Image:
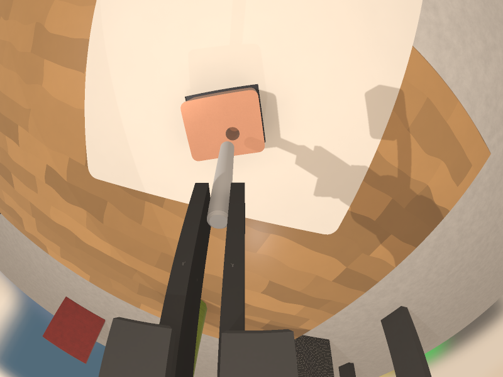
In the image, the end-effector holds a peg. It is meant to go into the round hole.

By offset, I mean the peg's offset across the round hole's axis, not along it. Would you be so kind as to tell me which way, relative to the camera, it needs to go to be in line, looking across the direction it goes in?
Toward the camera

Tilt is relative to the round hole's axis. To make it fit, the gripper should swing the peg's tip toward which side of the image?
Right

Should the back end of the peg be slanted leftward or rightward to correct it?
It should be slanted leftward.

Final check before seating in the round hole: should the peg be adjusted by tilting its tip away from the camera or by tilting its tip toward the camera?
It should be adjusted by tilting its tip 2.8° away from the camera.

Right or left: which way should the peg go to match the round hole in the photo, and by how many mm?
Right, 1 mm
